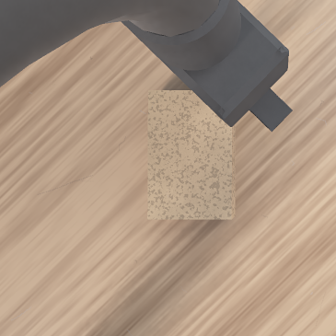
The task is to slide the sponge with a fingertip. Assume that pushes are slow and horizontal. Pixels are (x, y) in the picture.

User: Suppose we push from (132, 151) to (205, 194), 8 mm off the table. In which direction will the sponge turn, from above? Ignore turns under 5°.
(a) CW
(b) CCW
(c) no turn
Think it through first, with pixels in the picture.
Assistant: In the picture, it goes mostly right.
The center of mass is at (192, 155).
The push's line passes below the center of mass.
Pushing right, below the center of mass, turns it counterclockwise.
Answer: b
